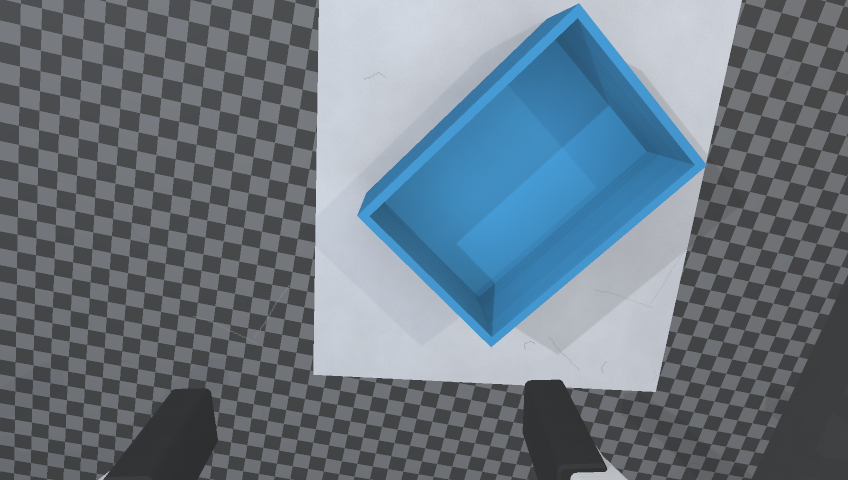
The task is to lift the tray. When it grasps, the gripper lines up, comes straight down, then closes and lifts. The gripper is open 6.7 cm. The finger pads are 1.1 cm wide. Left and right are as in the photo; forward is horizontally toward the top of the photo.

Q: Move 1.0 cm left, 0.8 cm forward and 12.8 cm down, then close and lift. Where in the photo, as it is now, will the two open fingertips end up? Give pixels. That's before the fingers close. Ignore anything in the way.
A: (291, 228) and (442, 225)

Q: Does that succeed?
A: No
